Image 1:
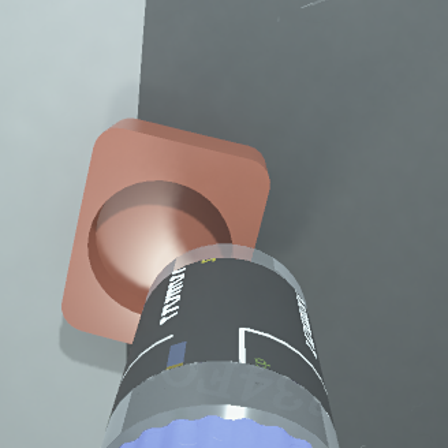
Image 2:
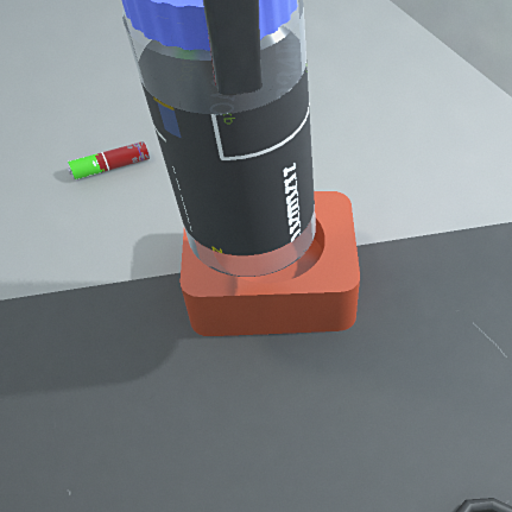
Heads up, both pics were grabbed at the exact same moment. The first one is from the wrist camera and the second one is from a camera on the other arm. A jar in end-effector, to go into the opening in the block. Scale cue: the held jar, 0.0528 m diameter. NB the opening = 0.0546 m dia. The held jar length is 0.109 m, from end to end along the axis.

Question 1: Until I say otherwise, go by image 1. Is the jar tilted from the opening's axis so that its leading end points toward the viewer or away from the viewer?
toward
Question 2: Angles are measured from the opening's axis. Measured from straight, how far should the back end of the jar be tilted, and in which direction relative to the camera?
3°, toward the camera
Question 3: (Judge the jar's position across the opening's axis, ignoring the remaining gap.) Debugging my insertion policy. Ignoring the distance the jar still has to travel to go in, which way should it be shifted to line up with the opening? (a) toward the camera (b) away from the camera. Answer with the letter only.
a
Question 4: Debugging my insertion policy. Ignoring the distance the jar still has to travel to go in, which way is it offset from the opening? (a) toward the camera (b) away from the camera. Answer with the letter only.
b
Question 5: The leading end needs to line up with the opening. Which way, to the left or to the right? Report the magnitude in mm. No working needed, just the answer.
left, 26.5 mm
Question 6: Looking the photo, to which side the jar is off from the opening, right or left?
Right
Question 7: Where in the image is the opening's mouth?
[159, 251]
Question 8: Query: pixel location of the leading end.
[225, 316]
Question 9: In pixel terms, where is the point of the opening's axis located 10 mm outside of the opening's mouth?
[156, 259]
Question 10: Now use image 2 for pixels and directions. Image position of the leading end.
[252, 230]
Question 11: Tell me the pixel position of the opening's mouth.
[268, 239]
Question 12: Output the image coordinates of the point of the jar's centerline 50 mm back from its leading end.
[235, 131]
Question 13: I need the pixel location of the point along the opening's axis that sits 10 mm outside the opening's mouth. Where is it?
[267, 224]
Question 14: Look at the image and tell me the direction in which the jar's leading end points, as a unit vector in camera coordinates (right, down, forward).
[-0.01, 0.53, 0.85]
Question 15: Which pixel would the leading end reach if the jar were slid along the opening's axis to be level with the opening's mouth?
[258, 282]
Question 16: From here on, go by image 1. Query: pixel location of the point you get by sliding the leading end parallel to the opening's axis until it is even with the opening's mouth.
[226, 280]
